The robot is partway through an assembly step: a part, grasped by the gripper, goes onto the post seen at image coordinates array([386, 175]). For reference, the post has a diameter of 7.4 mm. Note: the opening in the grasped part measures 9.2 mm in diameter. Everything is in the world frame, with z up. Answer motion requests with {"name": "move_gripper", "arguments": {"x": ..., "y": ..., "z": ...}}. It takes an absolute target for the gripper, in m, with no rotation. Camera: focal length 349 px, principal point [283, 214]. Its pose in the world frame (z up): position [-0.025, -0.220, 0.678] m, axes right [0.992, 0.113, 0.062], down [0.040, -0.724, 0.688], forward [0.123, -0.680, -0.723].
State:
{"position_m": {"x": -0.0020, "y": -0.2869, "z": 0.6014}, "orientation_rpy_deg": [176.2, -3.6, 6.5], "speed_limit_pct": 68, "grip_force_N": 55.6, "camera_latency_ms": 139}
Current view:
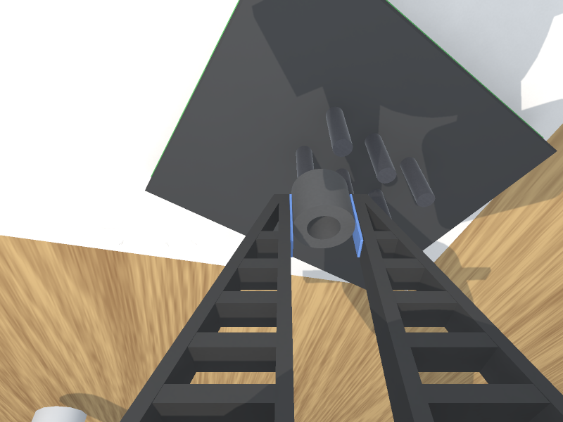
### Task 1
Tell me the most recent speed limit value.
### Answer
68%
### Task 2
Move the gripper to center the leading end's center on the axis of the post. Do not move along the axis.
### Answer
{"name": "move_gripper", "arguments": {"x": 0.0285, "y": -0.2972, "z": 0.6037}}
